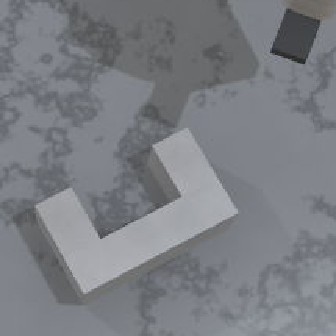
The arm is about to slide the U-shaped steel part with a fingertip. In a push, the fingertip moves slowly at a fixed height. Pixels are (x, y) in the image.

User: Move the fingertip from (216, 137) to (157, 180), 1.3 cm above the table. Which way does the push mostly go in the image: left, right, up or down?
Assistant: left

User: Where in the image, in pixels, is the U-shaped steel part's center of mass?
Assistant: (139, 225)

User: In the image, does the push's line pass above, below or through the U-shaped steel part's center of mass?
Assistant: Above it

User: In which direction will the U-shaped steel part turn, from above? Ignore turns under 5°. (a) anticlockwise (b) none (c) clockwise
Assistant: a
